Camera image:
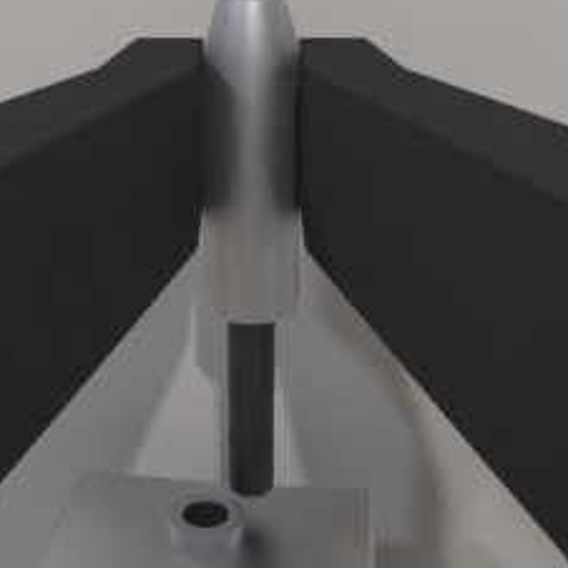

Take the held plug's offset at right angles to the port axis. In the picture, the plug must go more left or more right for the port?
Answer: More left

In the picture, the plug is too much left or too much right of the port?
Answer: Too much right

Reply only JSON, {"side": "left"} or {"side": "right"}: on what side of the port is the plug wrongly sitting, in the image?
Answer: {"side": "right"}

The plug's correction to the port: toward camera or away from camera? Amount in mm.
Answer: Toward camera, 6 mm.

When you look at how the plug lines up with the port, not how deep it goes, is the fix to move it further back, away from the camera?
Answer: No
